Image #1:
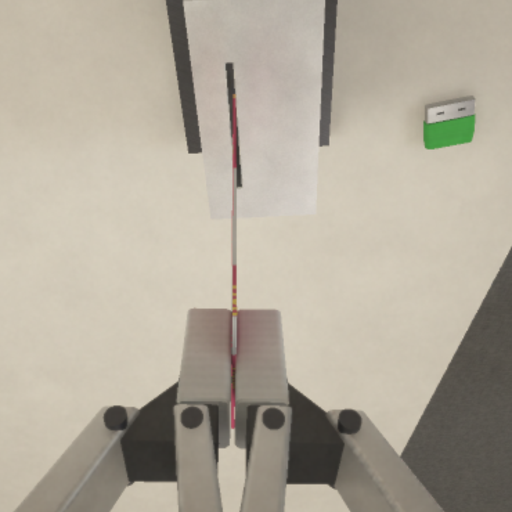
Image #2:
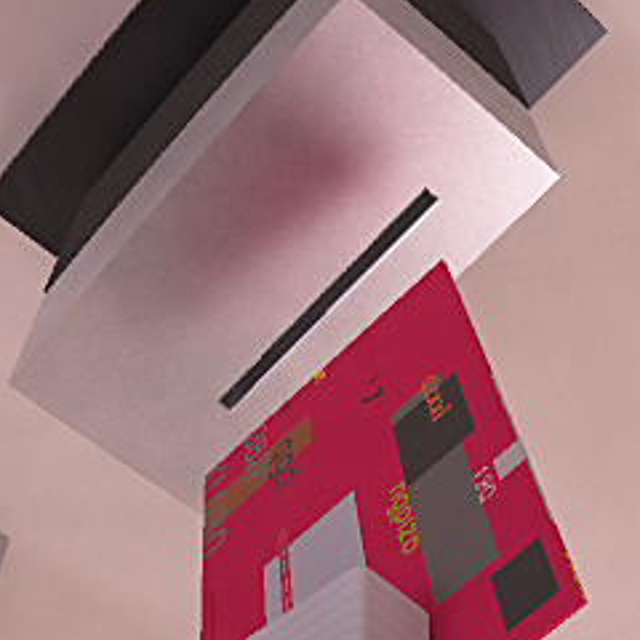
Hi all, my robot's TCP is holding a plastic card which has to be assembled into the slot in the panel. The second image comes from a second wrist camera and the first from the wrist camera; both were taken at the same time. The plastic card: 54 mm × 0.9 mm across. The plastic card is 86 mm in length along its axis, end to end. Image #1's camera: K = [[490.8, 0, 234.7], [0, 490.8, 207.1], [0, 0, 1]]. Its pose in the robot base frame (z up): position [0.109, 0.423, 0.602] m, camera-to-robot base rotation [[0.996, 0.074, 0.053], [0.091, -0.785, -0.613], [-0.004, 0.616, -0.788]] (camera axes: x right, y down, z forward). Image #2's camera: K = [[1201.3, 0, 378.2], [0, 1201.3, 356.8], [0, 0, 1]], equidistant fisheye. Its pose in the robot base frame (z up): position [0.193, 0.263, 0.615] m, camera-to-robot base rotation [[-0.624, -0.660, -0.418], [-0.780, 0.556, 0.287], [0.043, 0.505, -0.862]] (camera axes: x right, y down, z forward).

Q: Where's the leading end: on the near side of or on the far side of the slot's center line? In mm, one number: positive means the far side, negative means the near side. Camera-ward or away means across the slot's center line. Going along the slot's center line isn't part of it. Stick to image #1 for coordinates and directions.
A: -1

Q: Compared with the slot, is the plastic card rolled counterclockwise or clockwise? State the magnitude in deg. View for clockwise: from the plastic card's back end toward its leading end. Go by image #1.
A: clockwise, 5°

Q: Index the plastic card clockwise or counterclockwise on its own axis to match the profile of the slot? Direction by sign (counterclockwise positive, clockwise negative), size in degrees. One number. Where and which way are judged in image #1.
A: 5

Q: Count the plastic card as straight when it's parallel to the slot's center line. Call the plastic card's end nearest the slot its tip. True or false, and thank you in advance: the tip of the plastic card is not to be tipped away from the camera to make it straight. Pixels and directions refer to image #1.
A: False
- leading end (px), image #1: (233, 159)
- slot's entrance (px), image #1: (234, 131)
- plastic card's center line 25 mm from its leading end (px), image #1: (233, 205)
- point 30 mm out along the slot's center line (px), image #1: (233, 173)
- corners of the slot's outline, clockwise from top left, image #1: (225, 63), (233, 63), (242, 187), (235, 187)
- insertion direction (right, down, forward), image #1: [0.00, -0.62, 0.79]
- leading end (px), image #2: (320, 372)
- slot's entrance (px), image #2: (322, 306)
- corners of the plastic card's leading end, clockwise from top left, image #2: (210, 470), (435, 264), (439, 267), (214, 473)
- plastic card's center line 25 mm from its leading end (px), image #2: (332, 452)
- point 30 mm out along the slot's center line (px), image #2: (323, 397)
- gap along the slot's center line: 22 mm
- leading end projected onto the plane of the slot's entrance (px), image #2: (320, 308)
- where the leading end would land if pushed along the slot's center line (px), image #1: (234, 129)
